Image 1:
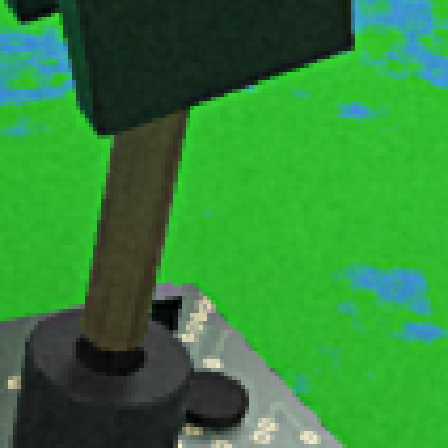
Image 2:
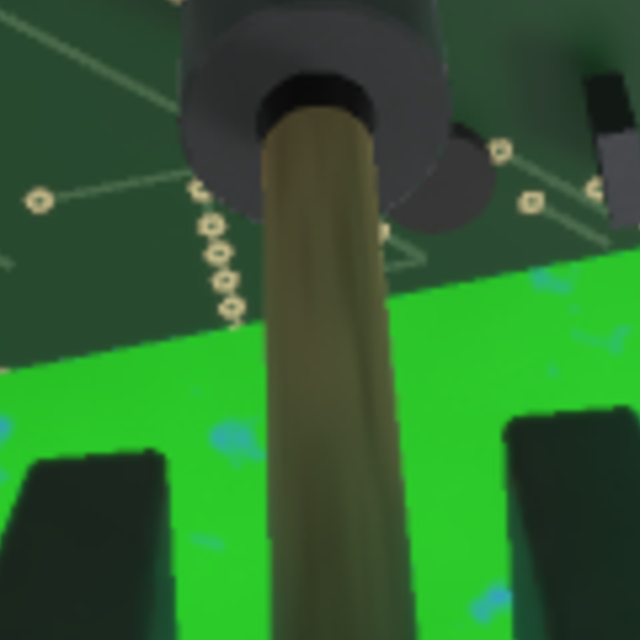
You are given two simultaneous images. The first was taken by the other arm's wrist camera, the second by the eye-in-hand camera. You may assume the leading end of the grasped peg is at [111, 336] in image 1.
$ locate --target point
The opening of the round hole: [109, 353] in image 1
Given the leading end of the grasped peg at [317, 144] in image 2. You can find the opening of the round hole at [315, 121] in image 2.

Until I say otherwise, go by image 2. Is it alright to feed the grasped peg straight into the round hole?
Yes. It's lined up and straight, so guide it straight in.
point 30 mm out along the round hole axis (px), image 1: [160, 78]
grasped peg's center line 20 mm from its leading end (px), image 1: [145, 156]
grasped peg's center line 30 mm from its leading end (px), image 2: [343, 624]
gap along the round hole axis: 2.1 mm
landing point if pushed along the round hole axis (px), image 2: [315, 120]
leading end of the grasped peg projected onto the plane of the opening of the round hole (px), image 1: [108, 353]
